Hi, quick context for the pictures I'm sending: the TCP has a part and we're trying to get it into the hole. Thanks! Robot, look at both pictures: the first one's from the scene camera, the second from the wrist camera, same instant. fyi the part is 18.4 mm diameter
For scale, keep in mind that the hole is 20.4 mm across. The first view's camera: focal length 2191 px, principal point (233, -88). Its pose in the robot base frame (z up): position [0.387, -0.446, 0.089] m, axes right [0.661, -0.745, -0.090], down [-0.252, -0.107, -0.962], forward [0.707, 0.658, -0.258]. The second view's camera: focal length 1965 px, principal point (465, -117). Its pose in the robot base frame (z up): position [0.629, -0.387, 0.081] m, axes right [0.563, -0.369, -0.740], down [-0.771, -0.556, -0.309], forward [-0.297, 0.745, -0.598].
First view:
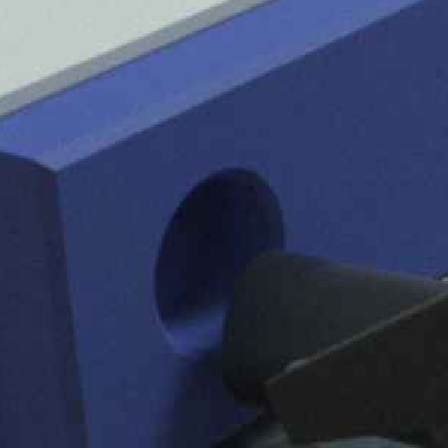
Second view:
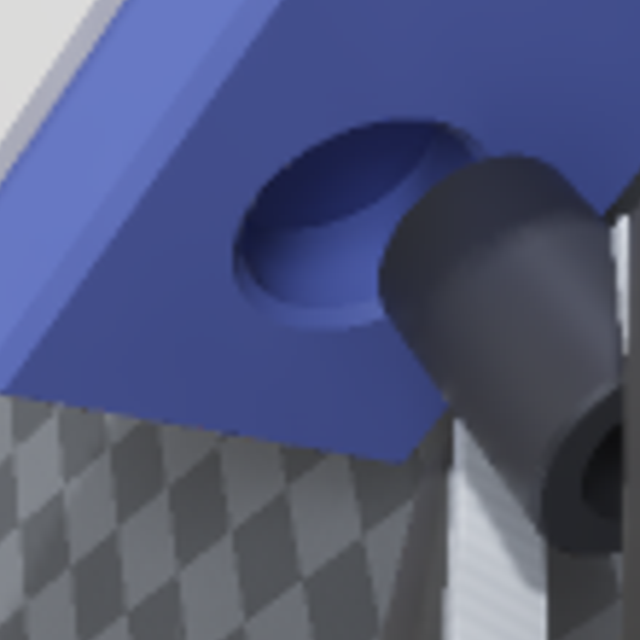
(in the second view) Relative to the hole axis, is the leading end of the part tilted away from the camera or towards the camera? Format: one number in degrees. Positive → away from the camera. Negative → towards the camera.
5

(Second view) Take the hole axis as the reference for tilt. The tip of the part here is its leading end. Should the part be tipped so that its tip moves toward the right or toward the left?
Its tip should move toward the right.

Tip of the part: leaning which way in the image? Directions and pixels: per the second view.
Left

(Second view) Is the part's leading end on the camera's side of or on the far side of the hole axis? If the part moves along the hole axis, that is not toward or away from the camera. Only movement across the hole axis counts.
far side
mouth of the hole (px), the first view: (221, 264)
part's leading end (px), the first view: (263, 328)
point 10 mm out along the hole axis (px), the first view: (287, 283)
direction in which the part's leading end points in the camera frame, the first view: [-0.84, -0.08, 0.54]
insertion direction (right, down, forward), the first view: [-0.75, -0.11, 0.66]
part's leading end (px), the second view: (479, 250)
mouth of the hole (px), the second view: (368, 227)
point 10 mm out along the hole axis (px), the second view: (411, 316)
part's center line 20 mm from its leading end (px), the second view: (605, 408)
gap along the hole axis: 3.1 mm
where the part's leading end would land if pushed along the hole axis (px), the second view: (465, 224)
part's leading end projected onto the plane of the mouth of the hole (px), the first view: (243, 321)

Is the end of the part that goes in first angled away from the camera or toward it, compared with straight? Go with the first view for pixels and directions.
toward
